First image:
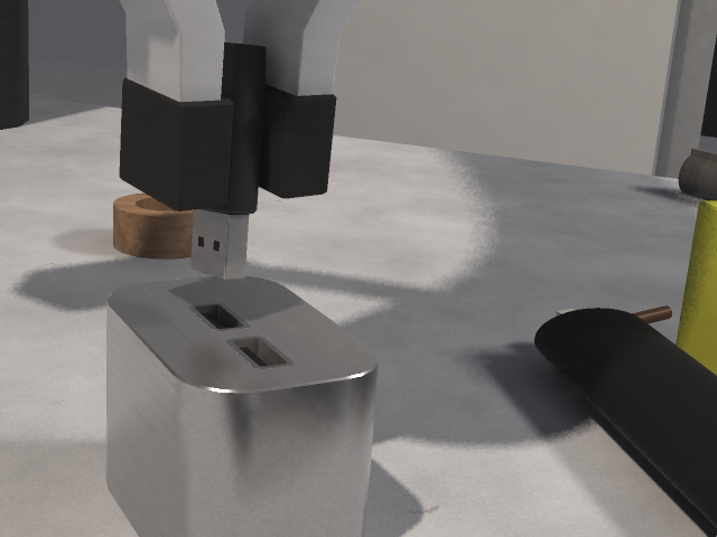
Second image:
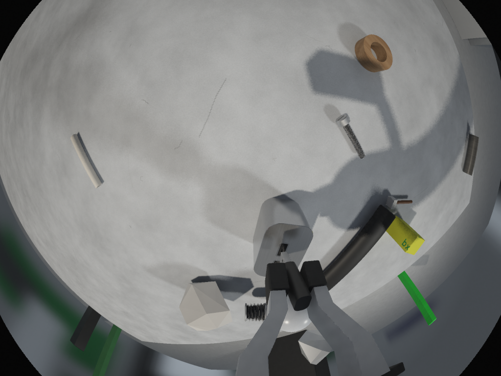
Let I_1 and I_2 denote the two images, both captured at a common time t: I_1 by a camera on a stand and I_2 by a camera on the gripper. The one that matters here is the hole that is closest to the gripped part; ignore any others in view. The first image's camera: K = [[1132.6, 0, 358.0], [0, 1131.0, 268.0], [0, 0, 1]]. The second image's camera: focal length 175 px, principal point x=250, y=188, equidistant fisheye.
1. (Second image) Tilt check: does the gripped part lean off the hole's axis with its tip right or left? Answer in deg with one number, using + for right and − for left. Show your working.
Tip at x=283, y=258
30 mm back along its center line: x=296, y=288
If it were straight, that would be at x=290, y=292
The difference has a component of 6.8 px right
At about 1.71 px/mm, that's 6.8 / 1.71 = 4.0 mm
Its rear end leans asin(4.0 / 30) = 8° that way, so its tip points left
=> -8
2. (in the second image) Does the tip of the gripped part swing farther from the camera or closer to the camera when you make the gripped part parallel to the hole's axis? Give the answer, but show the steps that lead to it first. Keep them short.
If it were straight, the gripped part would be seen about 47° from end-on
It's seen about 43° from end-on
Its rear end leans 47 - 43 = 4° closer to the camera, so its tip points farther from the camera
=> closer
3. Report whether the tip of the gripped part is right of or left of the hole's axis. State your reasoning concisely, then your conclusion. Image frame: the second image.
Tip at x=283, y=258, hole at x=282, y=249
Gap along the axis ≈ 8.6 mm
Pushed straight in, it lands at x=281, y=250
Its miss has a component of 1.1 px left
Scale that way ≈ 1.34 px/mm
Offset = 1.1 / 1.34 = 0.8 mm
=> left
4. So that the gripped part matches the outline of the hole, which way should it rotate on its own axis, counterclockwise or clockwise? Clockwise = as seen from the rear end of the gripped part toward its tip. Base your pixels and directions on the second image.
clockwise
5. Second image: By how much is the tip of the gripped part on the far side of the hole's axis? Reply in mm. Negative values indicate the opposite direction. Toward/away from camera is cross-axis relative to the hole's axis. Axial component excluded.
0.0
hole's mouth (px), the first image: x=218, y=316
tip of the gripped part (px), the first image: x=217, y=274
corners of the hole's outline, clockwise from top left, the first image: x=193, y=307, x=218, y=304, x=244, y=326, x=218, y=329
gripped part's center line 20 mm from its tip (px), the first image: x=224, y=165
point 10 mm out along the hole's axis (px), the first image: x=220, y=265
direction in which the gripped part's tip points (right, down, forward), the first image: [-0.08, 0.99, 0.14]
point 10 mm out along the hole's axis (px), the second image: x=284, y=259
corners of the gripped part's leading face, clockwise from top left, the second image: x=280, y=251, x=287, y=251, x=285, y=264, x=279, y=264
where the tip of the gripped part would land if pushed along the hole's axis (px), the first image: x=215, y=317
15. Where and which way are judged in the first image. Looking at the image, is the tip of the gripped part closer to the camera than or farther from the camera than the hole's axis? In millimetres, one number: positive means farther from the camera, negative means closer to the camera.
-0.6
